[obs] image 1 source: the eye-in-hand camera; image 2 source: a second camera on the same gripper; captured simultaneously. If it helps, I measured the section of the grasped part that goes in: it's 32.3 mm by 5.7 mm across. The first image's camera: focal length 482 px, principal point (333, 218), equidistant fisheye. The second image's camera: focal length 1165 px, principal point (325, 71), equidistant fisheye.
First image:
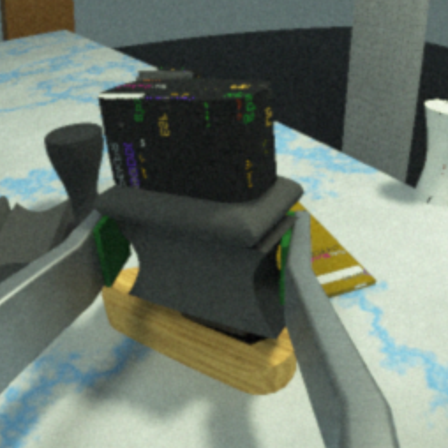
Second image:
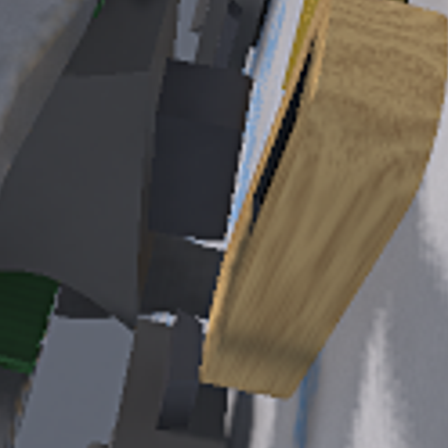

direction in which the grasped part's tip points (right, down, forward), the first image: [0.02, 0.88, 0.47]
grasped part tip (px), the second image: (237, 173)
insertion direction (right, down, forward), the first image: [-0.07, 0.87, 0.50]
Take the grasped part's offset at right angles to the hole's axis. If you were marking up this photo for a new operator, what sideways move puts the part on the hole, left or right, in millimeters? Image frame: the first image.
Right, 2.5 mm
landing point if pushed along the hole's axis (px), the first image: (217, 331)
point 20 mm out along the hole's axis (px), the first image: (219, 277)
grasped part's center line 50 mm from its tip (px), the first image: (192, 186)
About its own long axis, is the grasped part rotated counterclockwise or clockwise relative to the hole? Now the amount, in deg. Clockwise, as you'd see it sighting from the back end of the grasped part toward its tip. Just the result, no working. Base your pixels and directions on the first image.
counterclockwise, 2°
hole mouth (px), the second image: (276, 152)
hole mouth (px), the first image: (223, 322)
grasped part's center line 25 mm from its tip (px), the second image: (42, 136)
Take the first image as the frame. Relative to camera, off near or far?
Near
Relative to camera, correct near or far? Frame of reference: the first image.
Far
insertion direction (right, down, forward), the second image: [0.96, 0.24, 0.12]
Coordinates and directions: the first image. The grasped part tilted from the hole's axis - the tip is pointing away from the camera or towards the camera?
towards
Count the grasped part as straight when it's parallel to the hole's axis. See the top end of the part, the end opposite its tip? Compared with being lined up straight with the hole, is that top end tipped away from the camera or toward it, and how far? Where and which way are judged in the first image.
Away from the camera, 3 degrees.
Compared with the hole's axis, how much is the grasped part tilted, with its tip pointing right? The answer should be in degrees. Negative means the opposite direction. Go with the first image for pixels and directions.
4
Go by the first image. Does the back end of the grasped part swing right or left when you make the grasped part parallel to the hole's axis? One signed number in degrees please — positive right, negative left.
4
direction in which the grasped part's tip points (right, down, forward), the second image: [0.98, 0.18, 0.05]
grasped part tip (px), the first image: (216, 321)
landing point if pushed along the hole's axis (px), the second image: (271, 181)
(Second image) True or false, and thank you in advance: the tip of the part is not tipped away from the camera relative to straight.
True
